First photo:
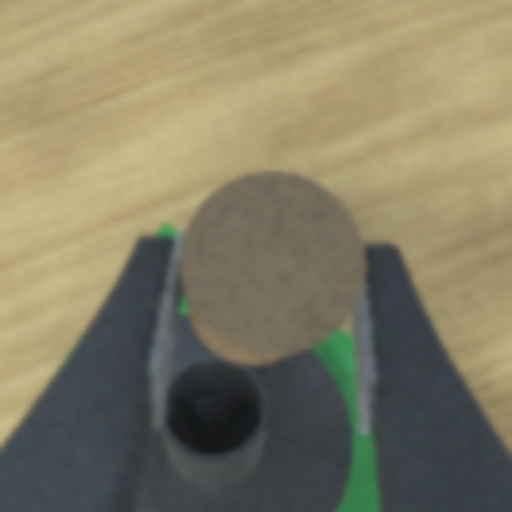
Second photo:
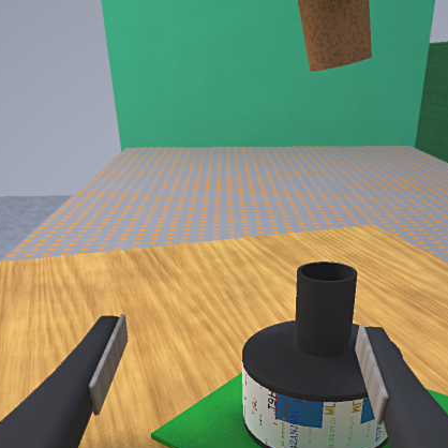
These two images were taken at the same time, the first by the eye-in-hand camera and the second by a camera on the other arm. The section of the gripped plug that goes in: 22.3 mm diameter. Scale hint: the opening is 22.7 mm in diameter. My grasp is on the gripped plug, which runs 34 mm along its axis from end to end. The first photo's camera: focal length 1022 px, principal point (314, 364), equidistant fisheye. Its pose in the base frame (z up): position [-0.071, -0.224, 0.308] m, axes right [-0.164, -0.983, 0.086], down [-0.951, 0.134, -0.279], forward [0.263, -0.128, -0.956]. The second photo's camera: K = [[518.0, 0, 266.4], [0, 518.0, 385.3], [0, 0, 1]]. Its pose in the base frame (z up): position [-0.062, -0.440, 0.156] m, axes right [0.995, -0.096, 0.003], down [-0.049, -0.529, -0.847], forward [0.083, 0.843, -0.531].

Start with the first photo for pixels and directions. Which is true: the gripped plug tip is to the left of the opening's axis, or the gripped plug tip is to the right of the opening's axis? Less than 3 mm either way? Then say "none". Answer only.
right

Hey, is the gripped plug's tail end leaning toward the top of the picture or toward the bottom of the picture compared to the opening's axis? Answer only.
down

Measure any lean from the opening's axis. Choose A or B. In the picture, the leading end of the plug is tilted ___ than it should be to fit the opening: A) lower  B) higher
B

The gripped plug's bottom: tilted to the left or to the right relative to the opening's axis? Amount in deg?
left, 3 deg

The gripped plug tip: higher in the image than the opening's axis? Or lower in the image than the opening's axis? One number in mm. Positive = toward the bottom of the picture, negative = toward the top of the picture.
0.5
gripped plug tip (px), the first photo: (252, 298)
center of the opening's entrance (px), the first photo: (213, 407)
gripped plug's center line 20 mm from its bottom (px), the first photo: (263, 278)
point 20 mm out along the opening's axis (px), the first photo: (212, 385)
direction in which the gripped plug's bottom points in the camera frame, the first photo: [-0.14, 0.07, 0.99]
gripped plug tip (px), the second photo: (340, 63)
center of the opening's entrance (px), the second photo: (327, 271)
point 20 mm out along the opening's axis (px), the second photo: (330, 224)
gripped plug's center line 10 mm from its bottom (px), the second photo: (336, 28)
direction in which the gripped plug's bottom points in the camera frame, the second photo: [0.21, 0.81, 0.55]
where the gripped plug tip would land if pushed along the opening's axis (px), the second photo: (326, 277)
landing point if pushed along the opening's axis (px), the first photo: (243, 410)
